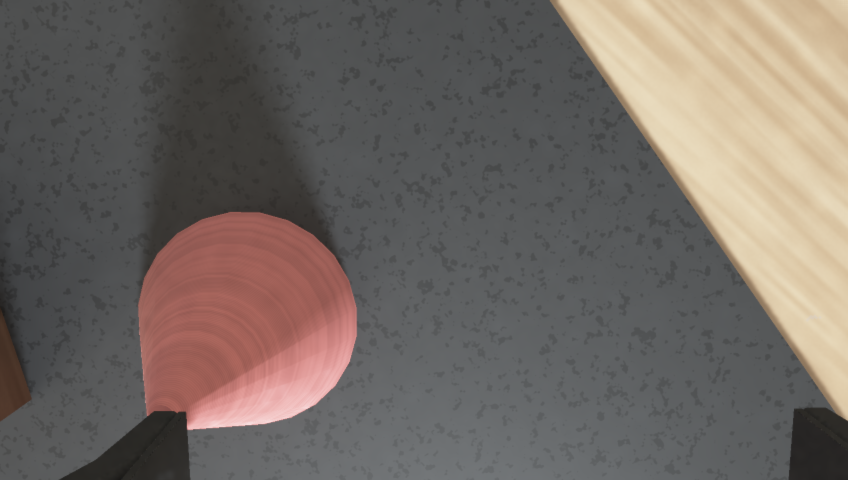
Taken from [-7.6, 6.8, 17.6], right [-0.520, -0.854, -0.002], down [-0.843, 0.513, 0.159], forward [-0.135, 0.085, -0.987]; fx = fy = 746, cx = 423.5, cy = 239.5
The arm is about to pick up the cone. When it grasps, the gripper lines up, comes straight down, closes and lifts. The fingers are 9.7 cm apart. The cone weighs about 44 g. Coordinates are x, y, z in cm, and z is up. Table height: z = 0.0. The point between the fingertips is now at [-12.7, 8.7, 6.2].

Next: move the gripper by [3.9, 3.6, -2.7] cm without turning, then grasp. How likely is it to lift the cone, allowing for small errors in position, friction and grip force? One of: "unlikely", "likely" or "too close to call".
too close to call

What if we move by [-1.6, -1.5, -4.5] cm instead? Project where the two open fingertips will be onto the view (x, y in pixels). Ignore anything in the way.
[350, 395] and [786, 393]

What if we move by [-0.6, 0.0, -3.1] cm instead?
[254, 417] and [730, 415]

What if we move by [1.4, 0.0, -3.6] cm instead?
[207, 329] and [675, 327]
